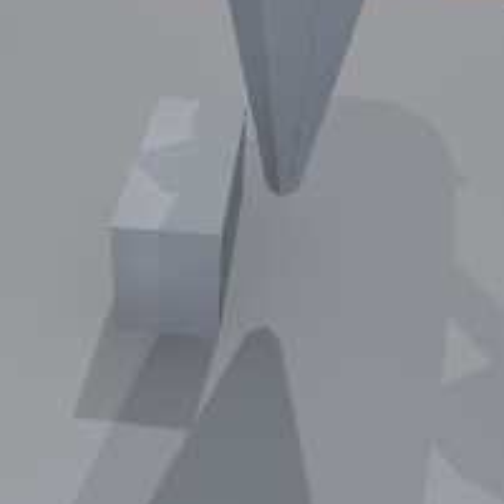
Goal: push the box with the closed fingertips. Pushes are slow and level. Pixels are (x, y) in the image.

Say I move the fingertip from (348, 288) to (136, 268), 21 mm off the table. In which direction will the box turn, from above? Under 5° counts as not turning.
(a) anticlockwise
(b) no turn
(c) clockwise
c

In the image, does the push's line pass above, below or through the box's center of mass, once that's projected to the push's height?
Below it

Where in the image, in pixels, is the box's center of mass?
(186, 207)
